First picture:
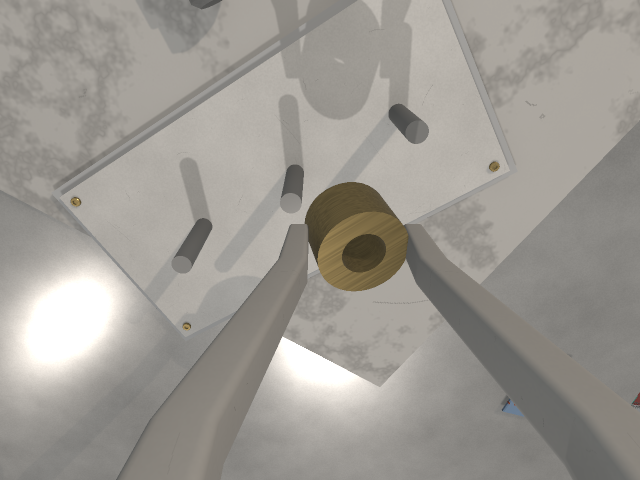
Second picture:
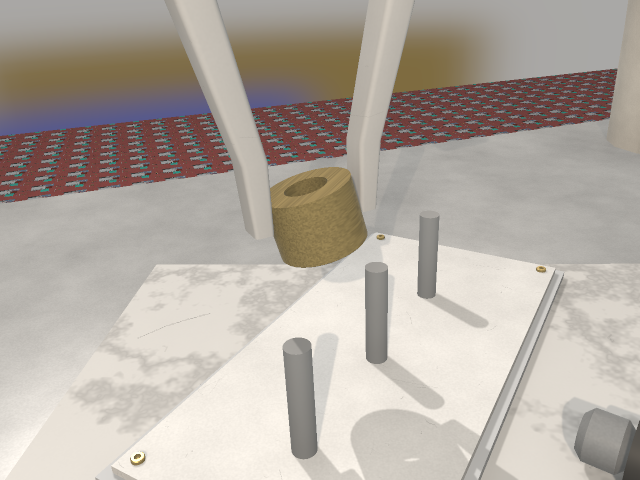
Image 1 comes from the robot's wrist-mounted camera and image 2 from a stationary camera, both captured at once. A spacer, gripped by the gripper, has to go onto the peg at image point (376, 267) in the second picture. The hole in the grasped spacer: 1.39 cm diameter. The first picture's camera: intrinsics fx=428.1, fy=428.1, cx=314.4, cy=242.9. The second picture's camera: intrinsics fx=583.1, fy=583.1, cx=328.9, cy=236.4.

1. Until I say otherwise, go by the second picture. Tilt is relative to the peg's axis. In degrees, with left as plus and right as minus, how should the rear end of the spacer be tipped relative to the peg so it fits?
-14.1°
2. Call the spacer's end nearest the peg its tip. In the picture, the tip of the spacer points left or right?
right
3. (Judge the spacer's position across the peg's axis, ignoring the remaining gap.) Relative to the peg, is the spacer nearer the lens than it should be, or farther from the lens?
Nearer
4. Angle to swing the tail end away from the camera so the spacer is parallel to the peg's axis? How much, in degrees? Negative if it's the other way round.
+0.5
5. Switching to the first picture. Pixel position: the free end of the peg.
(290, 203)
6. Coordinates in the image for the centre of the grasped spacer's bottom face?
(345, 220)
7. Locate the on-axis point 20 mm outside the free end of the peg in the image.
(287, 225)
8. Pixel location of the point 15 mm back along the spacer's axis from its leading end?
(358, 244)
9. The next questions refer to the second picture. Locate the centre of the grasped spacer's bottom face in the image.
(324, 244)
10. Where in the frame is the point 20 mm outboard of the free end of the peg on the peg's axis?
(376, 213)
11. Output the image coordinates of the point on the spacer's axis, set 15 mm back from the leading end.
(310, 202)
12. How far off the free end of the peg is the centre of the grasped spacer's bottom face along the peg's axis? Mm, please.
13.6 mm
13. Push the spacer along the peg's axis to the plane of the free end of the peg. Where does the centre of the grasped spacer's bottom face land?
(326, 281)
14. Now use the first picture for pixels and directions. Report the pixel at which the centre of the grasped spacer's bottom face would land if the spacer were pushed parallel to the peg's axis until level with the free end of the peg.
(343, 205)
